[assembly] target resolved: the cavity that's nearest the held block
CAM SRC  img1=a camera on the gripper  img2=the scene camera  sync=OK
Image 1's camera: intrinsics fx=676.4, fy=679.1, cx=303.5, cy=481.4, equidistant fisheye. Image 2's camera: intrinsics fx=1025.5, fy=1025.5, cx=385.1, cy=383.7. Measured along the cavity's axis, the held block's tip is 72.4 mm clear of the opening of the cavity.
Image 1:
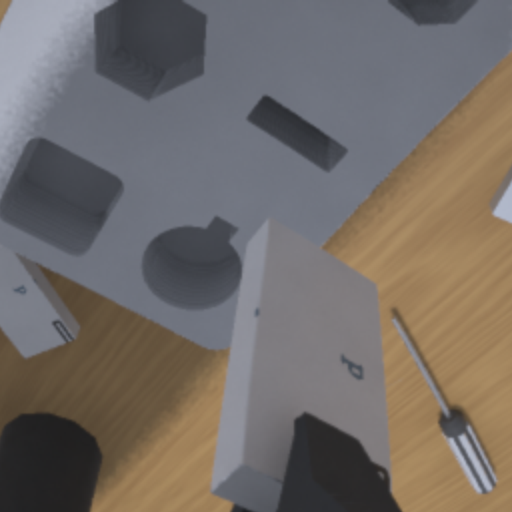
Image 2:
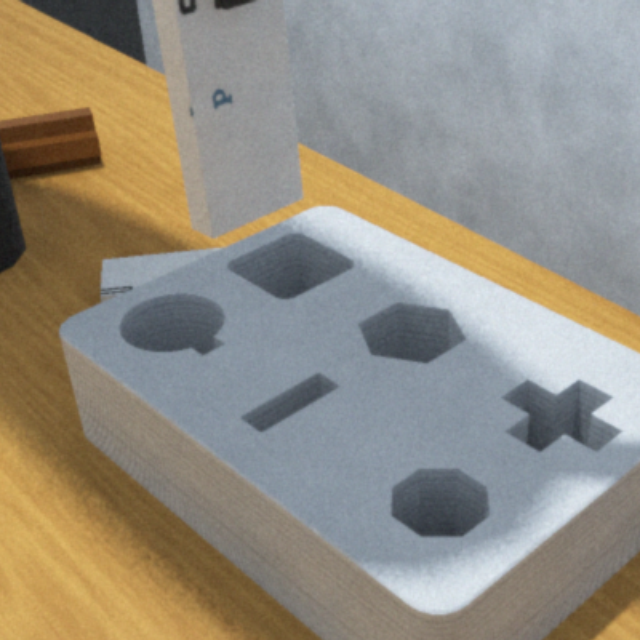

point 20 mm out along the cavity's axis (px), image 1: (297, 157)
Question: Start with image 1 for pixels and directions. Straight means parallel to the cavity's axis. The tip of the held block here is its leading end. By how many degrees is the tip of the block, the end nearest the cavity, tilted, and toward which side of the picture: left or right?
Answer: 1.6° to the right
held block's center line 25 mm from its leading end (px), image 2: (237, 131)
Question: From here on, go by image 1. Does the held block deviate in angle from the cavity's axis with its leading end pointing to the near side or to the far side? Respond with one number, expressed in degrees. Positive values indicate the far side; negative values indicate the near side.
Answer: -2.2
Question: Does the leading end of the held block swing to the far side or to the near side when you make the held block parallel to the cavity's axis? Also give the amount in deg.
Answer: 2.2° to the far side
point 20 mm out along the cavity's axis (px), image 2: (286, 353)
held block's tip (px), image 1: (313, 264)
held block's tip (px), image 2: (248, 213)
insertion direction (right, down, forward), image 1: [0.00, -0.78, 0.63]
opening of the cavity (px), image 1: (297, 134)
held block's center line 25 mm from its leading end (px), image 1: (311, 328)
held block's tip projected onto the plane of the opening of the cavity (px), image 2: (269, 407)
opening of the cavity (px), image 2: (291, 401)
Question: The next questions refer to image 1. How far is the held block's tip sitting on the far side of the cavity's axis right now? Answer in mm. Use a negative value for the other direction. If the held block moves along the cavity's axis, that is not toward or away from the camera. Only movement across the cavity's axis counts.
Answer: 6.4
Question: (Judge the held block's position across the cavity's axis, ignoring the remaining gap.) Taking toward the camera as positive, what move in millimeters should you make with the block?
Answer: 6.4 mm
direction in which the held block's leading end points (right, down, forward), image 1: [0.03, -0.80, 0.60]
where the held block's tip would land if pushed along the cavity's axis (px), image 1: (311, 151)
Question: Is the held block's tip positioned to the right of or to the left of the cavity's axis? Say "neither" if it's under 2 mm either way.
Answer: right
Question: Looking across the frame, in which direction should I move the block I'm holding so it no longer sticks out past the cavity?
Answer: To the left.
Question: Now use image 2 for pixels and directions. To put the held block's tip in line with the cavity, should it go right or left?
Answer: right
